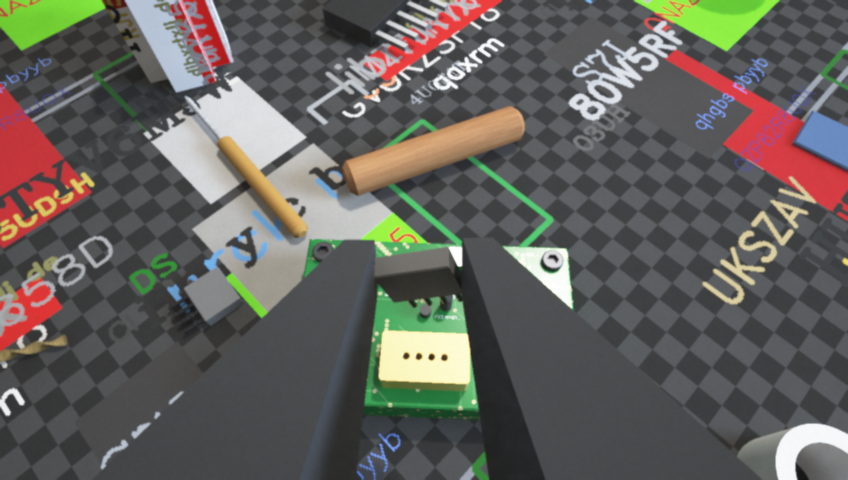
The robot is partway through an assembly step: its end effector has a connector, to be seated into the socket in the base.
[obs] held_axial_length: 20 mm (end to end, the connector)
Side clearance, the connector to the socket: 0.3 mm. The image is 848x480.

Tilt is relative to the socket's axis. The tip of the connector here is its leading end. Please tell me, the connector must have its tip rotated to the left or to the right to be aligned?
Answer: To the left.
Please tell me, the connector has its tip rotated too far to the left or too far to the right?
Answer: Too far to the right.
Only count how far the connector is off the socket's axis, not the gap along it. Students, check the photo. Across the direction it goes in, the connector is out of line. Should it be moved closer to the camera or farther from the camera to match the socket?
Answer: Closer
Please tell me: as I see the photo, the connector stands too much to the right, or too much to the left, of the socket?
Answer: Too much to the right
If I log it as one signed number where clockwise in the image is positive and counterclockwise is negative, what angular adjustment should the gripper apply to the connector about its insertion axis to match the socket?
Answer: 4°
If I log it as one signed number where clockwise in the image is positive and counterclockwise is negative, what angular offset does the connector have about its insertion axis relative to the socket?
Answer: -4°
